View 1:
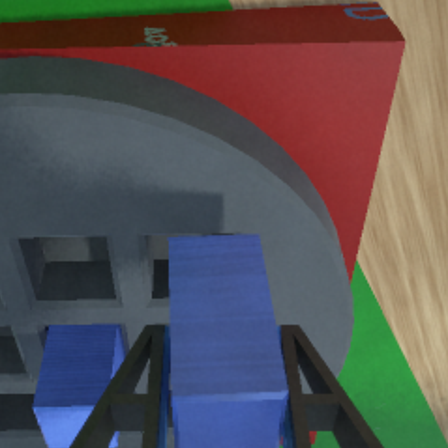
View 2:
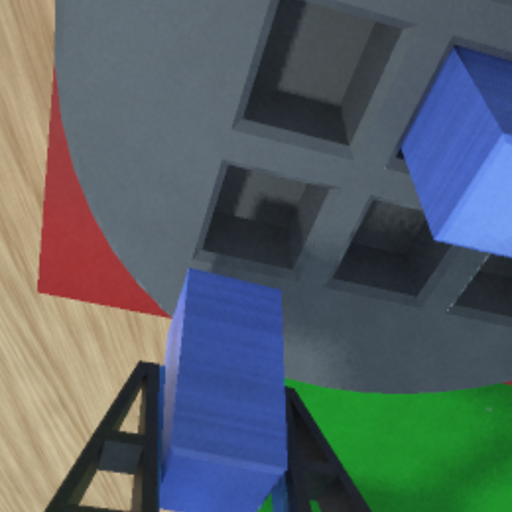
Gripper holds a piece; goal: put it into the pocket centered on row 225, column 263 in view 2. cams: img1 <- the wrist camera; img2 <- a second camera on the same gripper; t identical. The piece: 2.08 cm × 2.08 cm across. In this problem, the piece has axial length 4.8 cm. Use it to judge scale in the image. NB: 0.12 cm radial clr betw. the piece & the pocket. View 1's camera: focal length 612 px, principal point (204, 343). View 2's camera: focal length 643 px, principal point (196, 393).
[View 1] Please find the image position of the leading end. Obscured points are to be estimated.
(213, 267)
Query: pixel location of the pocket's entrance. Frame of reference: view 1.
(190, 272)
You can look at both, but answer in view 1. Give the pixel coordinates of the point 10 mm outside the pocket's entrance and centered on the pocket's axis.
(190, 297)
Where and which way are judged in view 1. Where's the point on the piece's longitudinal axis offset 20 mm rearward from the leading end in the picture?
(218, 326)
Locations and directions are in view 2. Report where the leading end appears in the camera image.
(222, 309)
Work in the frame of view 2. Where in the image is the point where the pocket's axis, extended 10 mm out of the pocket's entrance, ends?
(265, 252)
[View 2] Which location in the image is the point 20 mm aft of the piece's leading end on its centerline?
(219, 375)
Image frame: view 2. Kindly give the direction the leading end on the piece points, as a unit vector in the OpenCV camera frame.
[0.06, -0.77, 0.63]
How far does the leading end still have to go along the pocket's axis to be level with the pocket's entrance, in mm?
15 mm
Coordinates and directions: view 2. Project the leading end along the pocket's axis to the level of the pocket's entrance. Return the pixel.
(222, 268)
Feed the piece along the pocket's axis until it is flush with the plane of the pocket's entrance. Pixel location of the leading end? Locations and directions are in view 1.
(211, 230)
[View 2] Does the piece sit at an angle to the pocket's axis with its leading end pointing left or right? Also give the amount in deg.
2° right
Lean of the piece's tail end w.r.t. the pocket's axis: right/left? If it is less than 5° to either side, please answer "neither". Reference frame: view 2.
neither
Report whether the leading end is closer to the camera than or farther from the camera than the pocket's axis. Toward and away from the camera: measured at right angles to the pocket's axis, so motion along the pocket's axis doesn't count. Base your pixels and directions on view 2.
farther
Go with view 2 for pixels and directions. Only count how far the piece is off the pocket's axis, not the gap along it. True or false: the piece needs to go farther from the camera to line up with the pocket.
False
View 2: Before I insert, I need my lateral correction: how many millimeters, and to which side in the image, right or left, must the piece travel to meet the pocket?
10 mm, right
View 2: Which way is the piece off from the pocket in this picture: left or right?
left
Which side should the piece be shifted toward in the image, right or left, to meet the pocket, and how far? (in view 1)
Left, 6 mm
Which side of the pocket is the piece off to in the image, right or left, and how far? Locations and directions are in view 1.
Right, 6 mm
